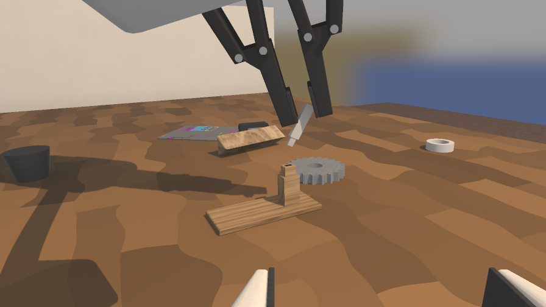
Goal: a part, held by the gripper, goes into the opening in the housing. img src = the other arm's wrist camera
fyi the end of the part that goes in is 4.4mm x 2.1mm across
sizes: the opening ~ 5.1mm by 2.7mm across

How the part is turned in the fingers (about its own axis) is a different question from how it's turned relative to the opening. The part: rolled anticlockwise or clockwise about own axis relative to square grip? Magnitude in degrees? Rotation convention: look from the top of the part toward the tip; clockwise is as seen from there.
Can't tell exactly from this view: probably between 1.0° anticlockwise and 72.0° anticlockwise. I'd look again from closer, or from another side.
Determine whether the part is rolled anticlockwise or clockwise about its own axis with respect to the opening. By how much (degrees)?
Hard to tell from this view: somewhere between 56.0° clockwise and 15.0° anticlockwise. I'd look again from closer, or from another side.
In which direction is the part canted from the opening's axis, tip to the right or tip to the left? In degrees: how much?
27.7° left
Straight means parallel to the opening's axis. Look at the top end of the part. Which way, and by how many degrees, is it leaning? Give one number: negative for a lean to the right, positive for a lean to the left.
-27.7°
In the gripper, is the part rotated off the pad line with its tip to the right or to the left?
left
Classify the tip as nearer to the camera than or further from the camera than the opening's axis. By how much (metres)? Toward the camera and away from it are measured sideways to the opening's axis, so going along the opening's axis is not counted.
Hard to tell from this view: somewhere between 0.009 m nearer and 0.001 m further. I'd look again from closer, or from another side.
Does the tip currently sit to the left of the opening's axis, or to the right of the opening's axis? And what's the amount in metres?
0.001 m right
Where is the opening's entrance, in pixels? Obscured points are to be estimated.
(288, 165)
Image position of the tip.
(289, 145)
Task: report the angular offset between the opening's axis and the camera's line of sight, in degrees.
71.7
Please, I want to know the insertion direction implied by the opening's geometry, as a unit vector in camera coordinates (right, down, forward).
[0.03, 0.96, 0.29]
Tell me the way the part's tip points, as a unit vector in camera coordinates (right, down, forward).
[-0.44, 0.87, 0.21]
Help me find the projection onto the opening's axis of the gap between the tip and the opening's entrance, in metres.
0.016
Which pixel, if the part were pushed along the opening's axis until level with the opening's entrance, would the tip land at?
(289, 167)
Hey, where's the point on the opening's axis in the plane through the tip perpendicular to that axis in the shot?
(287, 143)
